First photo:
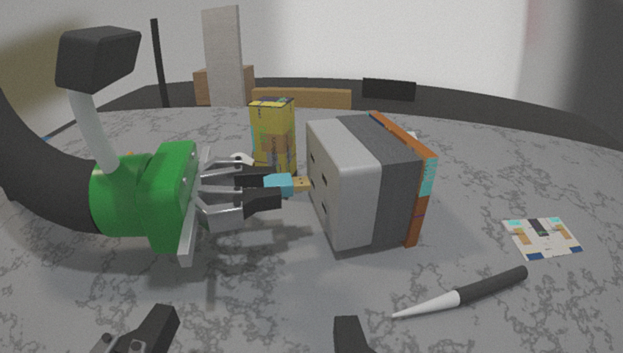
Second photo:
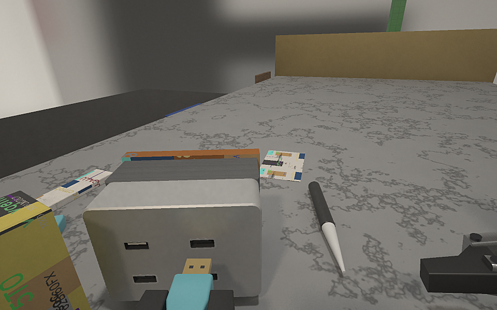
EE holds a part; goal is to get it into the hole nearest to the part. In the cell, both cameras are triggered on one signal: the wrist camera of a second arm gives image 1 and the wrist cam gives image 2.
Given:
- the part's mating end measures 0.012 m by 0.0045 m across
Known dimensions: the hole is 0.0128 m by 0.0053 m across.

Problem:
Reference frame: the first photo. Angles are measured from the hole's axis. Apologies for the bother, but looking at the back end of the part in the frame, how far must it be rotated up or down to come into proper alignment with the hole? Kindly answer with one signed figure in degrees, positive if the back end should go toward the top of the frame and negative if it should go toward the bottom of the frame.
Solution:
-4°
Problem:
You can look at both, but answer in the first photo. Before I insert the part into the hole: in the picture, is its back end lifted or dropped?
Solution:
Lifted
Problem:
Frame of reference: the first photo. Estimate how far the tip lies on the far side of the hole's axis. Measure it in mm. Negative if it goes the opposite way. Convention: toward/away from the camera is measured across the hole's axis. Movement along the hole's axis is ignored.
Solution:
+0.5
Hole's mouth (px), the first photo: (324, 179)
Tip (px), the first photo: (308, 183)
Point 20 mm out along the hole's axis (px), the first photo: (296, 183)
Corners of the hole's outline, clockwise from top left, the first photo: (322, 171), (327, 181), (327, 187), (322, 178)
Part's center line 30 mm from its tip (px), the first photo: (265, 186)
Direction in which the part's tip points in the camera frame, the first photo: [0.98, -0.07, 0.20]
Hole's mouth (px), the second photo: (202, 243)
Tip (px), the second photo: (199, 261)
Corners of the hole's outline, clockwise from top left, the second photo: (189, 240), (214, 239), (214, 247), (190, 248)
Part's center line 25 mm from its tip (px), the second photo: (188, 307)
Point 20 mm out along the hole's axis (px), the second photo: (196, 275)
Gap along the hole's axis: 11.2 mm
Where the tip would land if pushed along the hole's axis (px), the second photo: (202, 245)
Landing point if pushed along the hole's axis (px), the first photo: (324, 180)
